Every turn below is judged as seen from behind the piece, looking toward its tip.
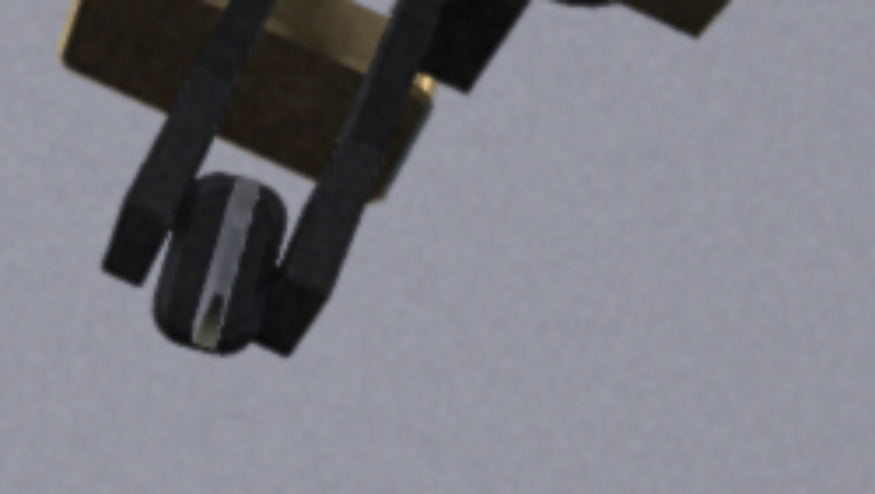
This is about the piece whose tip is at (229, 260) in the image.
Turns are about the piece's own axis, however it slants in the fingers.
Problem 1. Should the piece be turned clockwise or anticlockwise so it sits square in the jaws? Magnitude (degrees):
anticlockwise, 9 degrees
